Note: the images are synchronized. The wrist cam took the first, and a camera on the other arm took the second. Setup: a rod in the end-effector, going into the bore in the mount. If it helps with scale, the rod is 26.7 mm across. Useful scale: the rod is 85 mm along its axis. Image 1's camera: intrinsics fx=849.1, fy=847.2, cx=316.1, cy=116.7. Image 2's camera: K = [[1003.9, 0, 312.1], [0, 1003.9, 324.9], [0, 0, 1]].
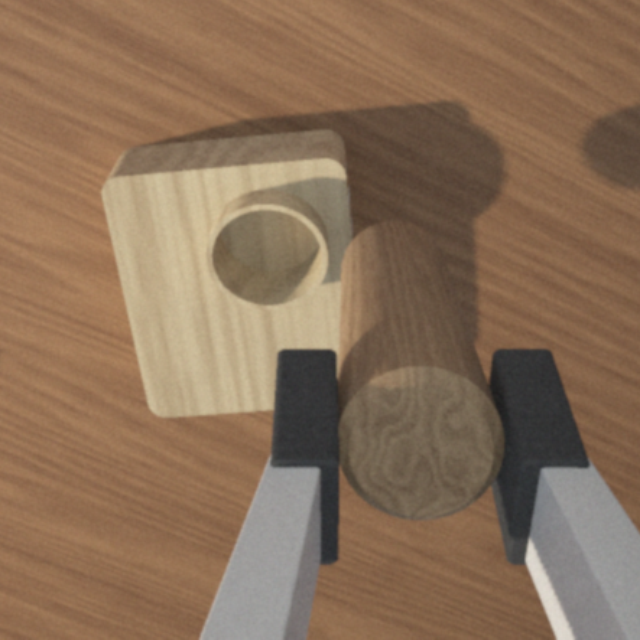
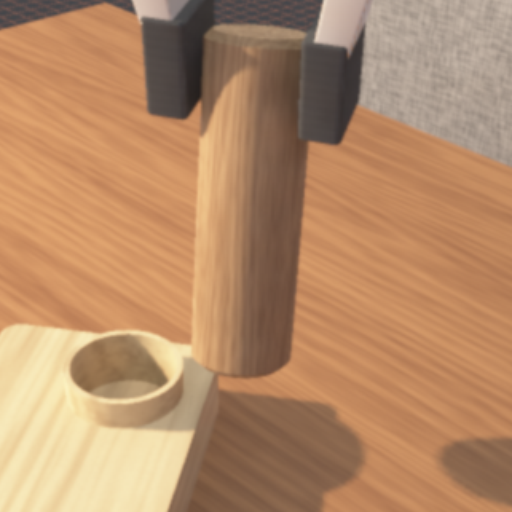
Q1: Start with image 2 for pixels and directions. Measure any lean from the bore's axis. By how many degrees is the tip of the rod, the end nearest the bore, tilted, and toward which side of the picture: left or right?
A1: 3° to the left

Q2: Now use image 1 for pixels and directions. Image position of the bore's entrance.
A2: [267, 258]

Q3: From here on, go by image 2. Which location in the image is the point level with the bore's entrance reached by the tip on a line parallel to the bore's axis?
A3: [240, 383]

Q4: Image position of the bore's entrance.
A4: [123, 365]

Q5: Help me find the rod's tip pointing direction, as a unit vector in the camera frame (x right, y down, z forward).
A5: [-0.08, 0.92, 0.39]

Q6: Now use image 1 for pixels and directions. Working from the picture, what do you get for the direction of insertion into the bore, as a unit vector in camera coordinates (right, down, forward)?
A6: [0.02, -0.37, 0.93]

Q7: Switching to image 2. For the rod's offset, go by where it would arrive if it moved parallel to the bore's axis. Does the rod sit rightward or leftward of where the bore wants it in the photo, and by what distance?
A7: Rightward, 31.7 mm

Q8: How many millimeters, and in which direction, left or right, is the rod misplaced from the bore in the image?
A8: 31.7 mm, right

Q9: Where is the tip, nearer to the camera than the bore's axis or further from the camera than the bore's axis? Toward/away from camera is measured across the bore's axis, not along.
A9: nearer

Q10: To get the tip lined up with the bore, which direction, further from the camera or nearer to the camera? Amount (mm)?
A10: 9.4 mm further

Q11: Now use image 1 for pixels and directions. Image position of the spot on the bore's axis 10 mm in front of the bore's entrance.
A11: [264, 279]

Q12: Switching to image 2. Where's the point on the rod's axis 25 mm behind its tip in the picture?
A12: [246, 272]

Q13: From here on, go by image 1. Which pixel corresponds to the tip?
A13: [393, 269]

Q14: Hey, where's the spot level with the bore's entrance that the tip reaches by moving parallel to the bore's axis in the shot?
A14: [391, 252]

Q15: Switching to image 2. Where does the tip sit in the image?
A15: [240, 359]

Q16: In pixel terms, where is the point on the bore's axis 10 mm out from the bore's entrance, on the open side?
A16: [121, 336]

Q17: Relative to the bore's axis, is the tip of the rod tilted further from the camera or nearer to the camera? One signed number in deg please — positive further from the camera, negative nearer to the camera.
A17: -12

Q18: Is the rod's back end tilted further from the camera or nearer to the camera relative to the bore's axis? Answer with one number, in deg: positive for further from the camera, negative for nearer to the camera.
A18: +12
